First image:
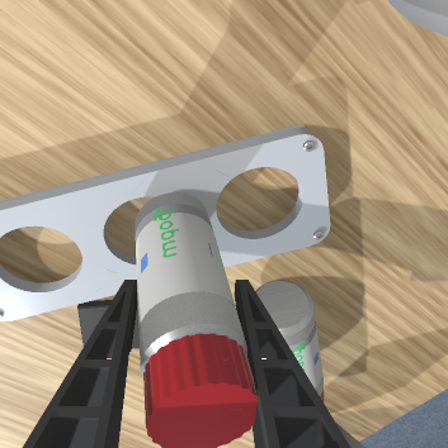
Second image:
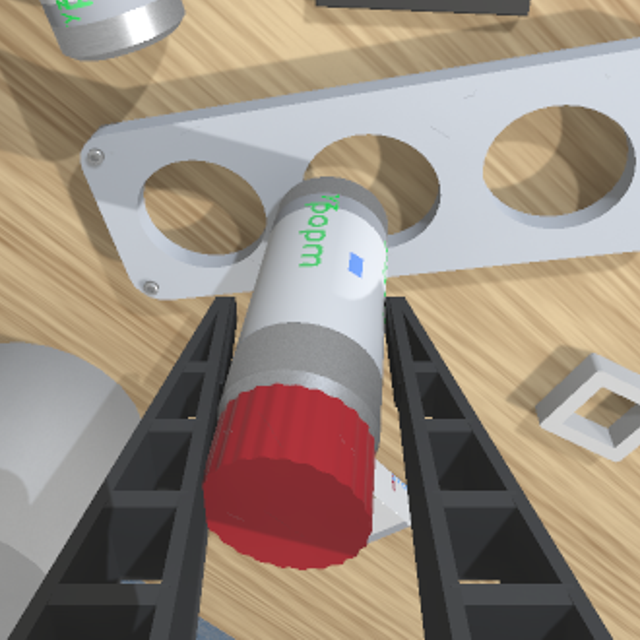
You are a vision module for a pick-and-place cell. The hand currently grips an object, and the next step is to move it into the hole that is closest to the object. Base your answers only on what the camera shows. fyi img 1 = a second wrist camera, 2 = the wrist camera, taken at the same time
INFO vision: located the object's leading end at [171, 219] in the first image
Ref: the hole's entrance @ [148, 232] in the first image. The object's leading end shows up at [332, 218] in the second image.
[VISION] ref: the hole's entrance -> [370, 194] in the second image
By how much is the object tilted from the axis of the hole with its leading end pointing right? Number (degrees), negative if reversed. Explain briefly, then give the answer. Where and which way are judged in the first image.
Leading end at [171, 219]
50 mm back along its center line: [190, 336]
If it were straight, that would be at [184, 337]
The difference has a component of 6.6 px right
At about 3.63 px/mm, that's 6.6 / 3.63 = 1.8 mm
Its tail end leans asin(1.8 / 50) = 2° that way, so its leading end points left
So: -2

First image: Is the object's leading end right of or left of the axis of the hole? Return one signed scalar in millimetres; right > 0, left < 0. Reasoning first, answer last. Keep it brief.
Leading end at [171, 219], hole at [148, 232]
Gap along the axis ≈ 1.5 mm
Pushed straight in, it lands at [171, 217]
Its miss has a component of 24.2 px right
Scale that way ≈ 2.56 px/mm
Offset = 24.2 / 2.56 = 9.5 mm
So: 9.5

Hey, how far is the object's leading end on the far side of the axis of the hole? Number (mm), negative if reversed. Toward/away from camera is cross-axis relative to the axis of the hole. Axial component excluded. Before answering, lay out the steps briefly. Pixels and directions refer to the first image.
The first image: leading end at [171, 219], hole at [148, 232]
The second image: leading end at [332, 218], hole at [370, 194]
Let g be the gap along the axis, d the offset away from the first image's camera, and s the offset to the right in the first image
s ≈ 9.4 mm
In the first image it looks -4.5 mm out along the axis: 0.66 g + 0.75 d - 0.03 s = -4.5
In the second image it looks 6.5 mm out along the axis: 0.59 g - 0.81 d = 6.5
Solving: g = 1.5 mm, d = -6.9 mm
So: -6.9

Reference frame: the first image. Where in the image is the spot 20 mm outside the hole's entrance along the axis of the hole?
[149, 271]

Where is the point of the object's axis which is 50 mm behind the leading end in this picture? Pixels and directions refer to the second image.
[303, 392]

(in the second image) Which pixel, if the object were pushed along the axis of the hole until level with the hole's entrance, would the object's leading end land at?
[333, 214]
